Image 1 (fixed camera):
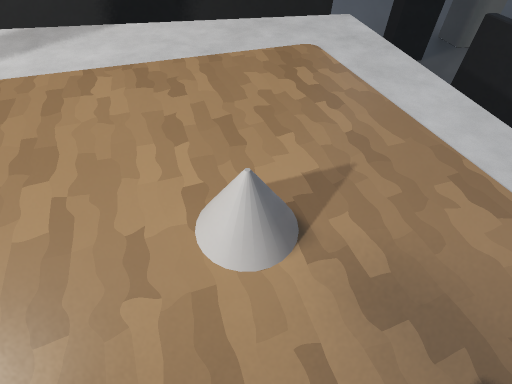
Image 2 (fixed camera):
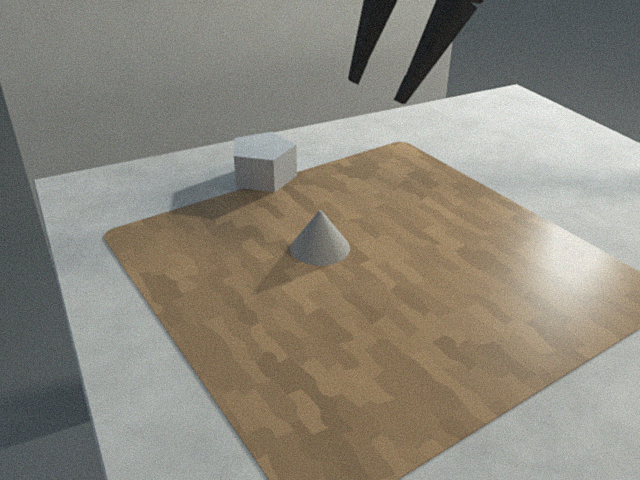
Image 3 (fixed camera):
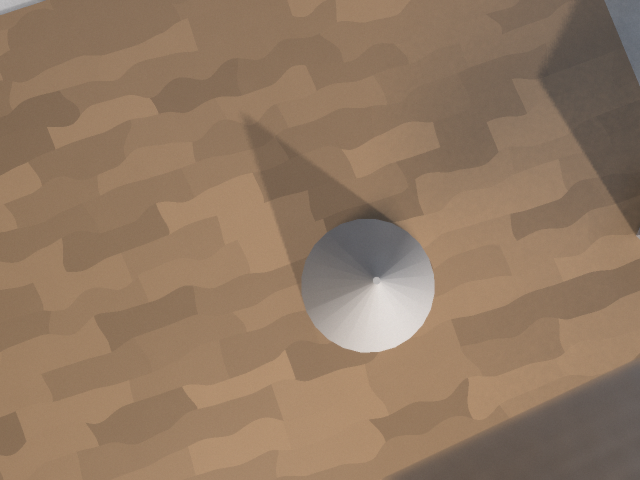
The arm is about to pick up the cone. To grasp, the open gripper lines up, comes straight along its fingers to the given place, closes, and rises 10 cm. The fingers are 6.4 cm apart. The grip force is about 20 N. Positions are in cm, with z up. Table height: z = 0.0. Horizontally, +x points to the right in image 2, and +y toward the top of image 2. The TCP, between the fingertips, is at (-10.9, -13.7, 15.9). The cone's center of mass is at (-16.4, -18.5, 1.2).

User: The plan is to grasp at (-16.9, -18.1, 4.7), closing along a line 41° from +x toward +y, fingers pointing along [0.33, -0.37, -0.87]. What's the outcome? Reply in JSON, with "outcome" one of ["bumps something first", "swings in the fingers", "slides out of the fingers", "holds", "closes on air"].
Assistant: {"outcome": "closes on air"}
